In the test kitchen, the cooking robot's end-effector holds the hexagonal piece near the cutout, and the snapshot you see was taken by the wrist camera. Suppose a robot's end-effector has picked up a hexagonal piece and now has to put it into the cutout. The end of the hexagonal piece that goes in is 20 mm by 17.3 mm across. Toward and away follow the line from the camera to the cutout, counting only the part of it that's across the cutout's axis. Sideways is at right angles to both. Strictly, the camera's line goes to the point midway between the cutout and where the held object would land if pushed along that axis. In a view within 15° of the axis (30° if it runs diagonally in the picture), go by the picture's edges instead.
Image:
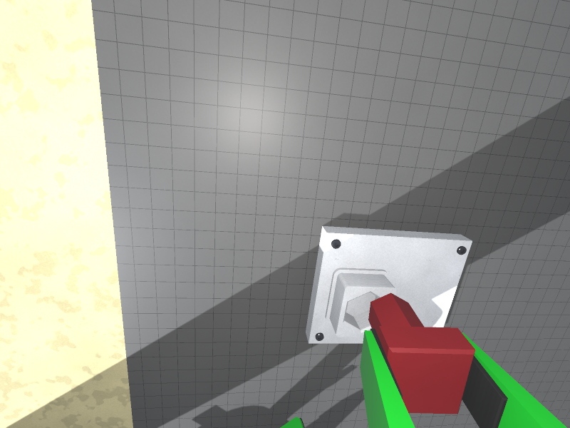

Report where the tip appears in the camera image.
x=388, y=311

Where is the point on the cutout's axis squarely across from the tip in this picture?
x=373, y=325

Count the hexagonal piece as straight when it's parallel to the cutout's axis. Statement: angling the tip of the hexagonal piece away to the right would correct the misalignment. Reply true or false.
false

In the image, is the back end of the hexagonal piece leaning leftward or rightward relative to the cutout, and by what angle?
Leftward, 6°

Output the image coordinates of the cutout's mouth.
x=365, y=312

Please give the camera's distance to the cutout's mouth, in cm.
15.7 cm

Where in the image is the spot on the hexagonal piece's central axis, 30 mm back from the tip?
x=415, y=363

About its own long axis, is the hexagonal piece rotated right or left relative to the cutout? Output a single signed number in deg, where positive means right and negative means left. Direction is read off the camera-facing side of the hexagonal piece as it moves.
-5

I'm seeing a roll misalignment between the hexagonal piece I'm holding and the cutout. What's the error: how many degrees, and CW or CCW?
5° CCW

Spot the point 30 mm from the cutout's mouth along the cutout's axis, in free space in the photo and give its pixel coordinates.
x=394, y=360

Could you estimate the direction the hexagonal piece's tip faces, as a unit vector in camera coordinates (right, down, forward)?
[0.02, -0.31, 0.95]

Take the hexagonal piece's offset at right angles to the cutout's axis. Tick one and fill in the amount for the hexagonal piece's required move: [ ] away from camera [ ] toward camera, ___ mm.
Away from camera, 2.6 mm

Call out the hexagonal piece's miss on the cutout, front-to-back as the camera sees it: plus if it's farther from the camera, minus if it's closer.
-2.6 mm

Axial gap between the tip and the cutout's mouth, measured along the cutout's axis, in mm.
9.2 mm

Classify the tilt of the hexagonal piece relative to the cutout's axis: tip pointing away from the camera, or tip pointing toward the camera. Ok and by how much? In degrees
away, 5°

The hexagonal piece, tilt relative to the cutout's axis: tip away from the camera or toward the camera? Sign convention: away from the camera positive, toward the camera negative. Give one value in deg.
5

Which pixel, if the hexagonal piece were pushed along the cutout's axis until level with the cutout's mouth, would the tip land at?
x=379, y=299

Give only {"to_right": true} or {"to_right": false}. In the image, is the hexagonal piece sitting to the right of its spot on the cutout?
{"to_right": true}
